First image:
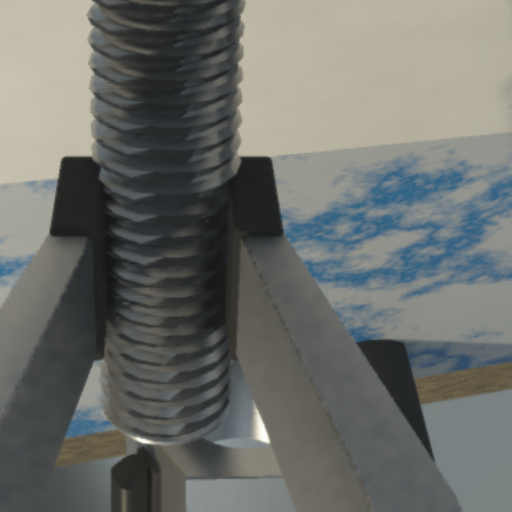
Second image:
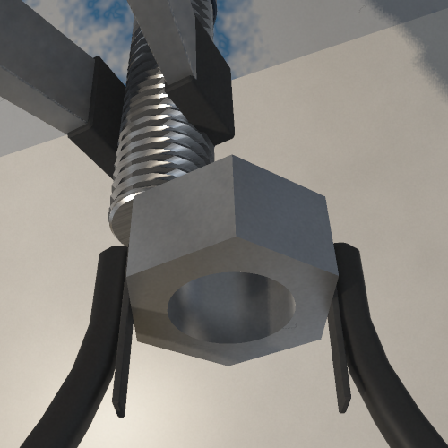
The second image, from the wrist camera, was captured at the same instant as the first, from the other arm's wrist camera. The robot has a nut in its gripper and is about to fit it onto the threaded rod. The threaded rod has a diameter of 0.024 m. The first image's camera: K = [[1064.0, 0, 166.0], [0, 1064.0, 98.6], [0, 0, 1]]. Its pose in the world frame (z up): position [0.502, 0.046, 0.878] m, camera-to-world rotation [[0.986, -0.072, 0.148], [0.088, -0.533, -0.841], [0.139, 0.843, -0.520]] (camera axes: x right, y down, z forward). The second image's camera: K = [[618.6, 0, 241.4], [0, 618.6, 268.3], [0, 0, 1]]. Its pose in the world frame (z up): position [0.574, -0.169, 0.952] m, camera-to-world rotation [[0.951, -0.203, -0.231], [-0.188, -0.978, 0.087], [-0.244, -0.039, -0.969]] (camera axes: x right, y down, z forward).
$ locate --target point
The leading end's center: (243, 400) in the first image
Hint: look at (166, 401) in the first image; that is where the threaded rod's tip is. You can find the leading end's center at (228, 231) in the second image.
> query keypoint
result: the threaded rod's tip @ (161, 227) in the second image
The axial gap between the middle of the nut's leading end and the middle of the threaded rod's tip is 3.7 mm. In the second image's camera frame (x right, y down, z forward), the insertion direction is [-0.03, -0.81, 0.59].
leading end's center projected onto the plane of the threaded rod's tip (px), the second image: (228, 218)

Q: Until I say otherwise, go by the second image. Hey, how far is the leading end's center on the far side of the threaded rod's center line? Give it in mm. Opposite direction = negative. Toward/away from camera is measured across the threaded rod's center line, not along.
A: -3.8

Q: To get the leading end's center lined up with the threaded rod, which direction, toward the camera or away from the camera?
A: away
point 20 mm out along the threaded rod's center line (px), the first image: (166, 483)
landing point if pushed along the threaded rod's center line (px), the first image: (244, 384)

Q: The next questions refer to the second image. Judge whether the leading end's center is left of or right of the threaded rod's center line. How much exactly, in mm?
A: 14.6 mm right

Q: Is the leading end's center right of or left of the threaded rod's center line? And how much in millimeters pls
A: 14.6 mm right

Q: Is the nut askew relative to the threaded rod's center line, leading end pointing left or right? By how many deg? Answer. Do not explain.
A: 0.6° left

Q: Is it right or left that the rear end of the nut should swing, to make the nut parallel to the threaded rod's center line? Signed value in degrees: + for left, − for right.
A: 0.6
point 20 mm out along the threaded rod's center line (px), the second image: (156, 303)

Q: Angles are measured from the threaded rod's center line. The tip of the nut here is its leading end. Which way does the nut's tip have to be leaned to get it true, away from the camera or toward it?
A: Toward
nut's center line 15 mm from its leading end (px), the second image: (230, 288)
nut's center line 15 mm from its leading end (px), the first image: (243, 462)
